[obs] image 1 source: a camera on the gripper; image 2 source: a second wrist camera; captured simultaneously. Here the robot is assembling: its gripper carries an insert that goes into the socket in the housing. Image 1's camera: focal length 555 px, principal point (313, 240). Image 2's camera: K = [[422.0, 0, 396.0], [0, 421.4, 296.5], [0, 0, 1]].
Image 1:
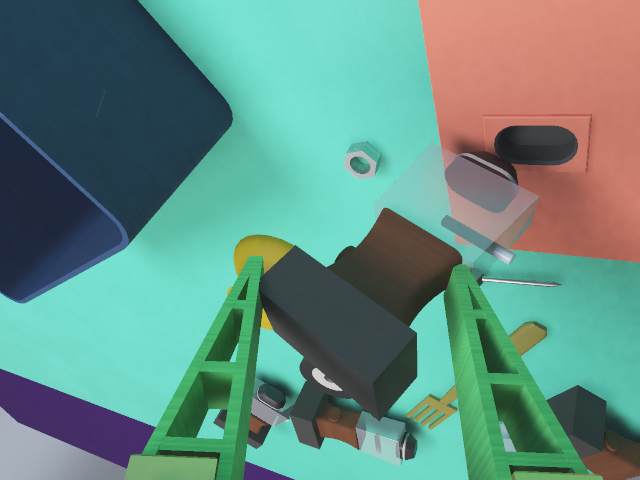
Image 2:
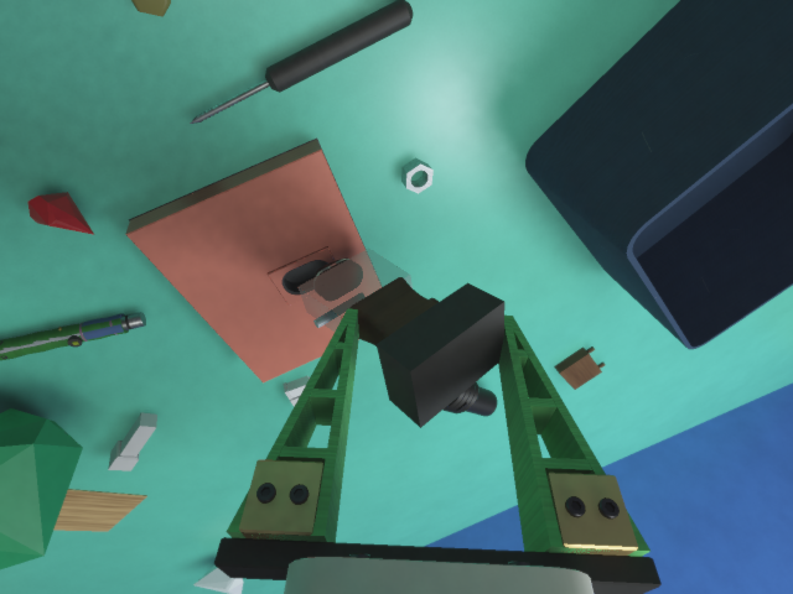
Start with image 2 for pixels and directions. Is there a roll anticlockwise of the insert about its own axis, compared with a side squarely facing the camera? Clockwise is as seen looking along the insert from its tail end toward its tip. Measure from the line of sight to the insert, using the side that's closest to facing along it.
No

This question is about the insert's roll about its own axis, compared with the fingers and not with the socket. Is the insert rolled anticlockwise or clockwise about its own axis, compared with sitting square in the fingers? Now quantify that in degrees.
13 degrees anticlockwise

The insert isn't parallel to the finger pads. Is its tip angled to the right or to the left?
Left

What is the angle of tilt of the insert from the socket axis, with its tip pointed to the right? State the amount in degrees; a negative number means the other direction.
-23

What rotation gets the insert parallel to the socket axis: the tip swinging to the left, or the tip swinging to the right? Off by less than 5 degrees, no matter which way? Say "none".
Right

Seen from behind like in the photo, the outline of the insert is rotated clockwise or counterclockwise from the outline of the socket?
clockwise

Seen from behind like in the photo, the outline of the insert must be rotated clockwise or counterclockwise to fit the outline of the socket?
counterclockwise

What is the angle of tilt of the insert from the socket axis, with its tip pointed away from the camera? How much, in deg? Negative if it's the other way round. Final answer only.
5

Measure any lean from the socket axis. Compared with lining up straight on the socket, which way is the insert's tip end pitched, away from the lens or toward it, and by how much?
Away from the lens, 5°

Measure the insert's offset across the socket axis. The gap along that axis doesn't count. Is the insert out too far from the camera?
No

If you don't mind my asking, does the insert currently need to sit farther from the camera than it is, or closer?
farther
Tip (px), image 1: (495, 166)
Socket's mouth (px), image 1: (534, 145)
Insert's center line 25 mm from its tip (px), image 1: (447, 216)
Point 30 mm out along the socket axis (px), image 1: (518, 214)
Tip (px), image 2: (328, 272)
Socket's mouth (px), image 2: (307, 277)
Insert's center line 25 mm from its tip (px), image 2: (360, 294)
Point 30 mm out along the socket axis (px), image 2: (318, 319)
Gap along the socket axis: 7 mm
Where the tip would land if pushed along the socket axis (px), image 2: (325, 264)
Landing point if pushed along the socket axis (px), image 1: (499, 152)

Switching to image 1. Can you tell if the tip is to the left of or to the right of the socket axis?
Left

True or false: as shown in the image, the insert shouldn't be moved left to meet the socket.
True
